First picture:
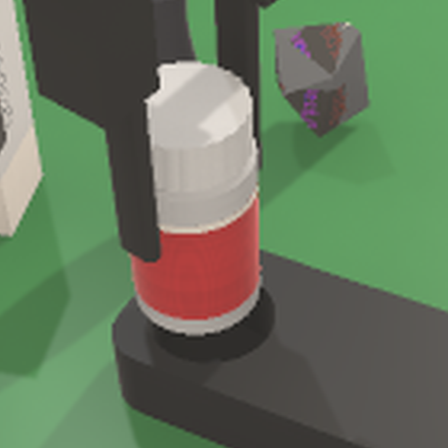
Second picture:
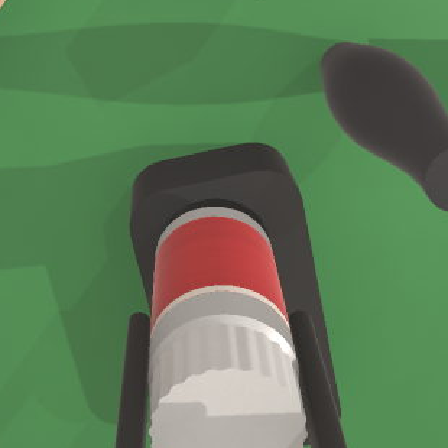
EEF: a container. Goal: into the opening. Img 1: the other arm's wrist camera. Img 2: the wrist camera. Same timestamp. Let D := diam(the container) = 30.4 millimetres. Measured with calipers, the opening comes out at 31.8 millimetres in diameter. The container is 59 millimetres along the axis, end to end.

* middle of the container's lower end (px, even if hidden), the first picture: (198, 291)
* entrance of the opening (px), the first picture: (211, 315)
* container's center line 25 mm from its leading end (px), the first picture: (192, 219)
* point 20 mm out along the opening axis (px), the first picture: (207, 256)
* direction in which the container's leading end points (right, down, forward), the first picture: [0.01, 0.71, 0.71]
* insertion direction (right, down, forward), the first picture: [0.02, 0.75, 0.67]
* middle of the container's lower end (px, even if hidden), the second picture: (213, 254)
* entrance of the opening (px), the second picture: (213, 252)
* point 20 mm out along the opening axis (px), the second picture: (220, 293)
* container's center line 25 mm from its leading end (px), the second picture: (218, 314)
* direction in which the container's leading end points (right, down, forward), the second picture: [0.01, -0.31, 0.95]
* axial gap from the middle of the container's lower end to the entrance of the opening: 7 mm
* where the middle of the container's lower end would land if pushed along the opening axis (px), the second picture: (211, 241)
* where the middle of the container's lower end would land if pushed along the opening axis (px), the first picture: (199, 311)
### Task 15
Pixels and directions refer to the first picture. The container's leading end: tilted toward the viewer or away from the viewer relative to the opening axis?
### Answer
away
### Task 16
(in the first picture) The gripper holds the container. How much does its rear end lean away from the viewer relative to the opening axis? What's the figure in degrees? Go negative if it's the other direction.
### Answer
-3
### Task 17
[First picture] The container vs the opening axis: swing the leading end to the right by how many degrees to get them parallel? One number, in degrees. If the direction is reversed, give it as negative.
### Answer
0
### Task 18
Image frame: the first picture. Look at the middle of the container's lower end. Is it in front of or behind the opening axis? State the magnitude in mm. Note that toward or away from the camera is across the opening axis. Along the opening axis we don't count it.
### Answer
2 mm behind
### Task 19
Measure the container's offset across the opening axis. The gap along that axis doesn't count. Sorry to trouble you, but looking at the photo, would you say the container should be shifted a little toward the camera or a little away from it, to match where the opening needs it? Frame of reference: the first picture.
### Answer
toward
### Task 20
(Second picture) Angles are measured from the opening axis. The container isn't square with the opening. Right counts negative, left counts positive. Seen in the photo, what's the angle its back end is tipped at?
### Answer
3°
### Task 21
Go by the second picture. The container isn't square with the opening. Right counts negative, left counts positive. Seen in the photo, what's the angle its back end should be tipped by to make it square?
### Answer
-3°
